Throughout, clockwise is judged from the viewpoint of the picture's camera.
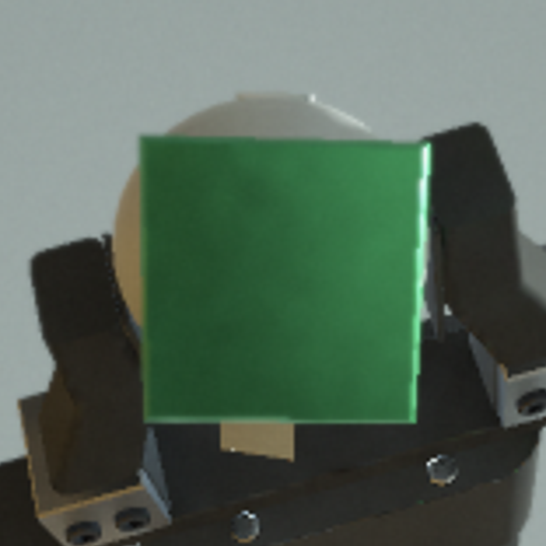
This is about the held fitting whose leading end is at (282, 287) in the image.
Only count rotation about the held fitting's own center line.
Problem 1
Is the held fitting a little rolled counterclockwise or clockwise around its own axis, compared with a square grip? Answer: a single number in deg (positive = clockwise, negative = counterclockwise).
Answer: 17
